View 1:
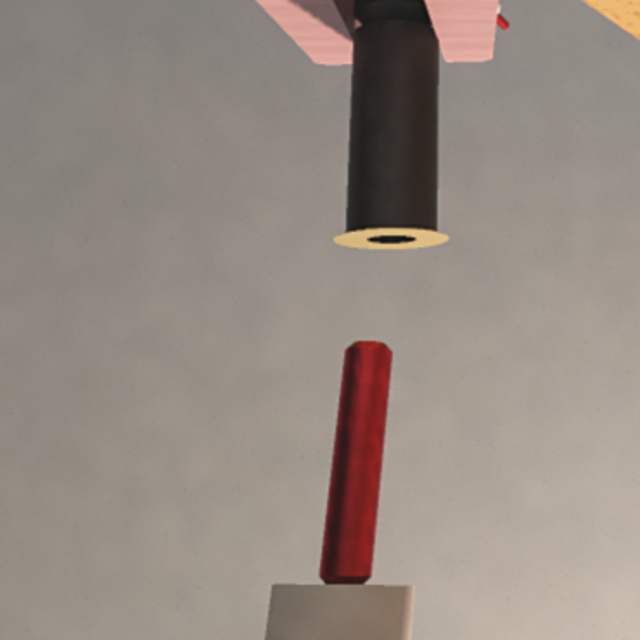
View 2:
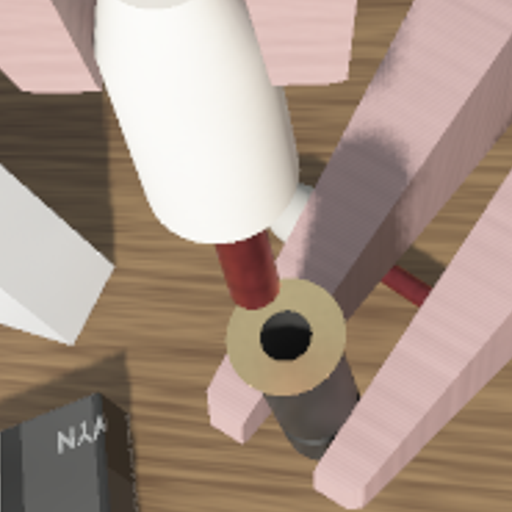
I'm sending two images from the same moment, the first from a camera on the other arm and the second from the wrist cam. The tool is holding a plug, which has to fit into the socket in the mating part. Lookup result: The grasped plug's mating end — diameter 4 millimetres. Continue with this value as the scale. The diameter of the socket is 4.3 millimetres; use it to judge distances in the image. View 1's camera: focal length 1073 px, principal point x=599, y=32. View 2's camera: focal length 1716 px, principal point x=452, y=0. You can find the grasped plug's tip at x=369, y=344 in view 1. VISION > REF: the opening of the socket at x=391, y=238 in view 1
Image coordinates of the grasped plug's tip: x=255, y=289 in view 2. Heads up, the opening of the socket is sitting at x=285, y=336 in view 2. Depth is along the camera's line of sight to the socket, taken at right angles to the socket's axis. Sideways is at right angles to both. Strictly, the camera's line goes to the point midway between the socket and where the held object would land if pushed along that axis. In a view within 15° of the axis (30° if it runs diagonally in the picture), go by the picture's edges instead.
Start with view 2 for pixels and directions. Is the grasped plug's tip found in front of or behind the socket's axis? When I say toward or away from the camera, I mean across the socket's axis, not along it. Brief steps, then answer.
View 2: leading end at x=255, y=289, socket at x=285, y=336
View 1: leading end at x=369, y=344, socket at x=391, y=238
Let g be the gap along the axis, d the offset away from view 2's camera, and s the offset to the right in view 2
s ≈ -0.6 mm
In view 2 it looks 4.2 mm out along the axis: 0.32 g + 0.95 d + 0.01 s = 4.2
In view 1 it looks 8.7 mm out along the axis: 0.98 g - 0.06 d - 0.16 s = 8.7
Solving: g = 8.9 mm, d = 1.4 mm
Final answer: behind
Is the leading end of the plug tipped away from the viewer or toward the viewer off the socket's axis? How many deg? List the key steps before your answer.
If it were straight, the plug would be seen about 21° from end-on
It's seen about 27° from end-on
Its tail end leans 27 - 21 = 6° away from the viewer, so its leading end points toward the viewer
Final answer: toward, 6°
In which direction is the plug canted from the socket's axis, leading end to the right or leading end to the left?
left
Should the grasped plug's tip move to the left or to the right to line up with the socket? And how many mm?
right, 0.6 mm
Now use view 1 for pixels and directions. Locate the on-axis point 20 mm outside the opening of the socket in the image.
x=385, y=487
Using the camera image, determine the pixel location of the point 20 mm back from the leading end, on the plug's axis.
x=341, y=614
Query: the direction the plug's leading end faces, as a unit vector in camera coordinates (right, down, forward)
[0.01, -0.89, 0.46]
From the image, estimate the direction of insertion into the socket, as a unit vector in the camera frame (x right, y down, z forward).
[-0.04, -0.93, 0.35]
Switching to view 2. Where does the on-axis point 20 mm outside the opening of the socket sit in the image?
x=247, y=254
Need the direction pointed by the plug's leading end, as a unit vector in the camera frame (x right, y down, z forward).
[0.03, 0.58, 0.81]
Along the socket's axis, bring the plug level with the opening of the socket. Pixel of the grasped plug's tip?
x=272, y=323
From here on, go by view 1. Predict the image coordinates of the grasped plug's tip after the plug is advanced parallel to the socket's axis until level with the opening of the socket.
x=372, y=239
